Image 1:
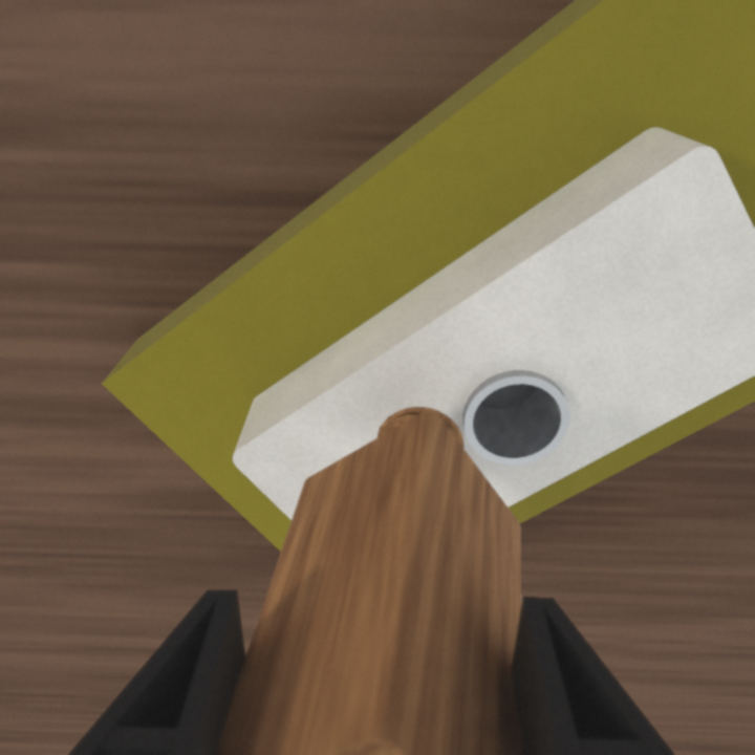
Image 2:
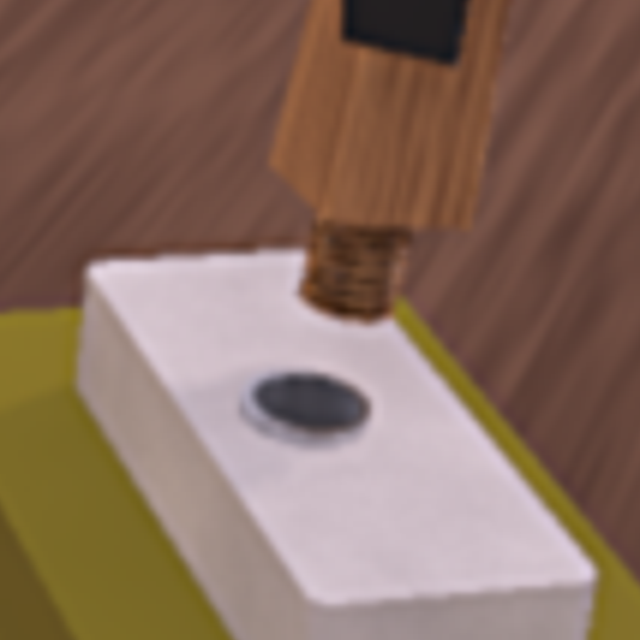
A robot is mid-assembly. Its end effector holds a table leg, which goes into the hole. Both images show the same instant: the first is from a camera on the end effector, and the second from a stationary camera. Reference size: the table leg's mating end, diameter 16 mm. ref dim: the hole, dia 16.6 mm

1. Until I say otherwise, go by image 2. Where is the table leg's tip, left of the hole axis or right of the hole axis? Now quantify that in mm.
Right, 4.0 mm

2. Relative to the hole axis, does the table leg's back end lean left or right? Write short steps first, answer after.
Tip at (345, 305)
30 mm back along its center line: (384, 125)
If it were straight, that would be at (368, 130)
The difference has a component of 14.8 px right
At about 6.61 px/mm, that's 14.8 / 6.61 = 2.2 mm
Its back end leans asin(2.2 / 30) = 4° that way, so its tip points left
So: Right

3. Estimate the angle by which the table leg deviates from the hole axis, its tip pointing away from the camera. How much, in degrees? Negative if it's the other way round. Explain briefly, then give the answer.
If it were straight, the table leg would be seen about 63° from end-on
It's seen about 69° from end-on
Its back end leans 69 - 63 = 6° away from the camera, so its tip points toward the camera
So: -6

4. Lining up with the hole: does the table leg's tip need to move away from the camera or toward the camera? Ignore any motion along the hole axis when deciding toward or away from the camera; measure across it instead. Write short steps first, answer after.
Image 2: tip at (345, 305), hole at (306, 401)
Image 1: tip at (420, 443), hole at (516, 422)
Let g be the gap along the axis, d the offset away from image 2's camera, and s the offset to the right in image 2
s ≈ 4.0 mm
In image 2 it looks 15.6 mm out along the axis: 0.88 g + 0.48 d = 15.6
In image 1 it looks -17.2 mm across the axis (right is positive): -0.99 d + 0.15 s = -17.2
Solving: g = 7.9 mm, d = 18.0 mm
So: Toward
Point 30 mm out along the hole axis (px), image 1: (550, 530)
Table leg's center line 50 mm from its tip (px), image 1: (384, 677)
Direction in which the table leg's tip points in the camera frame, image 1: [0.14, -0.42, 0.89]
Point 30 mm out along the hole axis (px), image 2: (329, 224)
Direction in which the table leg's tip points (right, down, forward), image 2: [-0.17, 0.96, 0.23]
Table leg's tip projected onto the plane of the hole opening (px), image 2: (339, 350)
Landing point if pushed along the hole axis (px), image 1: (419, 419)
